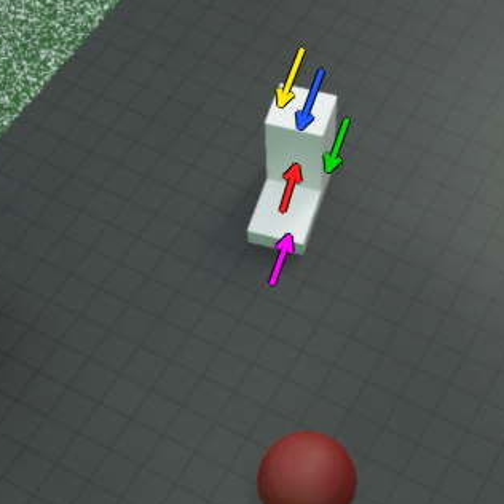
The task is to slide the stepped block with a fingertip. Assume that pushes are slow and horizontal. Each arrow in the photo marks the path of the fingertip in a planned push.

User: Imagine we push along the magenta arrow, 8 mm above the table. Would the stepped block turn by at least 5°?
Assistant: No
